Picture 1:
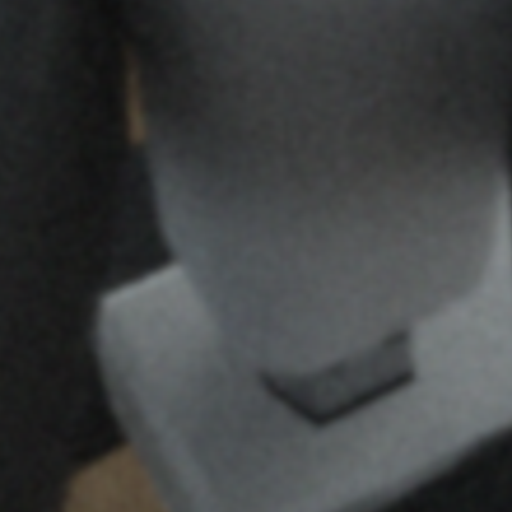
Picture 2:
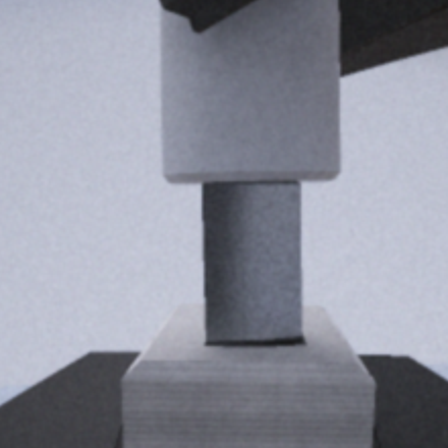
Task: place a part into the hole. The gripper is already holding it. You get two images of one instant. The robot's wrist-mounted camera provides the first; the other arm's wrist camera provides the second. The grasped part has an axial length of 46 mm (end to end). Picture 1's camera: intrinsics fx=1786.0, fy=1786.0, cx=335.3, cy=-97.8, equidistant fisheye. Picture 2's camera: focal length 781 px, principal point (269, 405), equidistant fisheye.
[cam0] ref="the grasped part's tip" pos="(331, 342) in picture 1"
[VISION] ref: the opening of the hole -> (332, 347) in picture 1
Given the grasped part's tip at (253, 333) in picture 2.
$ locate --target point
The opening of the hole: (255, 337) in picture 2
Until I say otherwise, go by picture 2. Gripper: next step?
It's lined up and straight, so slide it straight in.
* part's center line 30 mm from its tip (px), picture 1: (321, 10)
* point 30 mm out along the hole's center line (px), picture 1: (341, 34)
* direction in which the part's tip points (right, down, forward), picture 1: [0.01, 0.65, 0.76]
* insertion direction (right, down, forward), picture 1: [-0.01, 0.63, 0.78]
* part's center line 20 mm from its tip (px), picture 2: (249, 80)
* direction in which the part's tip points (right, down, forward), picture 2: [0.01, 0.96, 0.26]
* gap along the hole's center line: 0.3 mm
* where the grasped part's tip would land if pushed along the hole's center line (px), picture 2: (253, 337)
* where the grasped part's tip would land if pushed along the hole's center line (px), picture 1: (331, 344)
